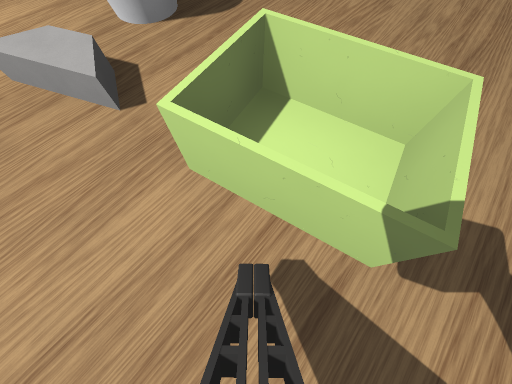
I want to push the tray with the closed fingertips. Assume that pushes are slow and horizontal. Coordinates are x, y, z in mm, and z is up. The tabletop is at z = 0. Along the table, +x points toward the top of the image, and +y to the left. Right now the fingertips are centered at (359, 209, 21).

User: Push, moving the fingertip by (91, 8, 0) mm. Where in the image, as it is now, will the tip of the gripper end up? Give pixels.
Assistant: (240, 106)

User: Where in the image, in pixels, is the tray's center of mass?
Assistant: (310, 137)

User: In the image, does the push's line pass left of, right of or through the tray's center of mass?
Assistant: Left of it

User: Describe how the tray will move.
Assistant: It slides, and turns clockwise by about 35° (seen from above).
